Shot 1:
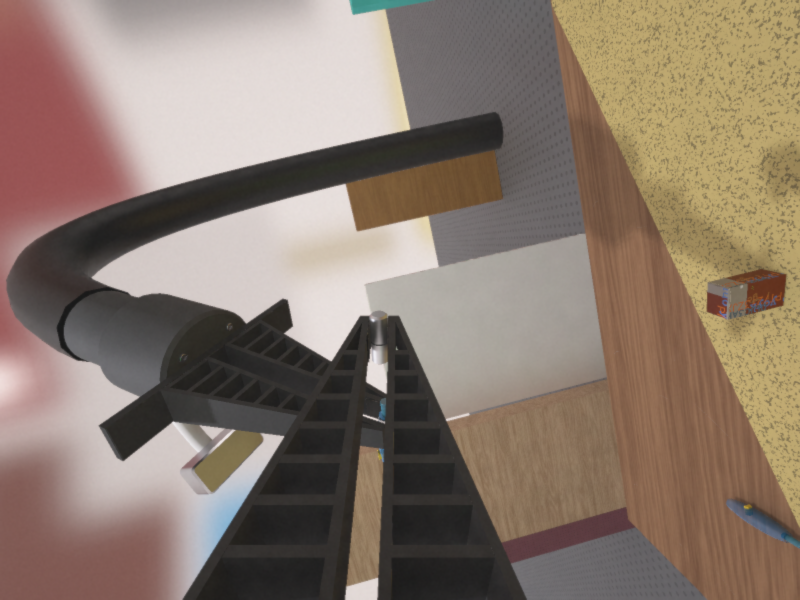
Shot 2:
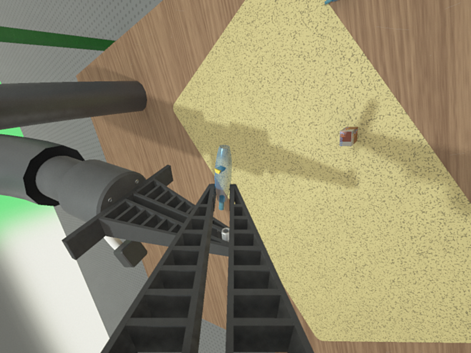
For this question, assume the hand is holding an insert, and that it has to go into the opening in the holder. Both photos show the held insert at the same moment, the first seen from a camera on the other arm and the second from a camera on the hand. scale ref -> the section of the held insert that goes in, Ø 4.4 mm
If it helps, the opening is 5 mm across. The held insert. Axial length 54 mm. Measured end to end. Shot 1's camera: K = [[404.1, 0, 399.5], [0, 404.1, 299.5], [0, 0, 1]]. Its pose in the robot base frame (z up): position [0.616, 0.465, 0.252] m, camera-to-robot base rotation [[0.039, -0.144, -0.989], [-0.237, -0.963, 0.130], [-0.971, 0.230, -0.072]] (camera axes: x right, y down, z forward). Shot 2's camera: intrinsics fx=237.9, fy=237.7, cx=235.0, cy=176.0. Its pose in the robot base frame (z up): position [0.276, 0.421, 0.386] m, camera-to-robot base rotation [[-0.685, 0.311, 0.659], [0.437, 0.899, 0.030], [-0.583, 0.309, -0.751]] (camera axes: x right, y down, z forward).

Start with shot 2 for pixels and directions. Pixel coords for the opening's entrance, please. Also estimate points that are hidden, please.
[226, 230]

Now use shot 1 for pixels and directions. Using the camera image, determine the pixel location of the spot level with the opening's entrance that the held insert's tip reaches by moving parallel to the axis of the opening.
[383, 363]

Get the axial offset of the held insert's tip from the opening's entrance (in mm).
21.7

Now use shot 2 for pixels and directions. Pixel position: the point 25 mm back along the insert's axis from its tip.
[222, 182]

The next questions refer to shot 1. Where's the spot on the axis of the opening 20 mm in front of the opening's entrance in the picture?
[381, 394]

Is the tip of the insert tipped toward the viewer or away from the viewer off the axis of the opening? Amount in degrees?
Hard to tell from this view: probably between 20.0 deg toward and 10.0 deg away. I'd look again from closer, or from another side.

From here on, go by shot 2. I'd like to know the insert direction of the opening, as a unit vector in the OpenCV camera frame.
[0.06, 0.85, 0.52]

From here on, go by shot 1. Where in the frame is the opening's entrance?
[380, 359]

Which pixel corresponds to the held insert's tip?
[384, 401]

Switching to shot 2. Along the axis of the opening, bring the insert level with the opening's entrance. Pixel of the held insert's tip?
[223, 228]

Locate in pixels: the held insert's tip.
[221, 208]

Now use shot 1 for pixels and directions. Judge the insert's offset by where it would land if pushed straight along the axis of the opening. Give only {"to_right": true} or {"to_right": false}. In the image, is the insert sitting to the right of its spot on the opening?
{"to_right": true}

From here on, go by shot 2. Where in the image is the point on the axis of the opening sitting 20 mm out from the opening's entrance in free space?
[224, 212]

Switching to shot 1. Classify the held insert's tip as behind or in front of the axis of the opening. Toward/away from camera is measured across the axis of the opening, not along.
in front

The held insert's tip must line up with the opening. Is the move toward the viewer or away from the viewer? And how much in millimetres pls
3.1 mm away

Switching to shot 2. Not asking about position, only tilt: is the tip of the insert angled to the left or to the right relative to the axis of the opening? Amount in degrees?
7.4 deg left

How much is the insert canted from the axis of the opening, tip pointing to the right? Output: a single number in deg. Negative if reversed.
-7.4
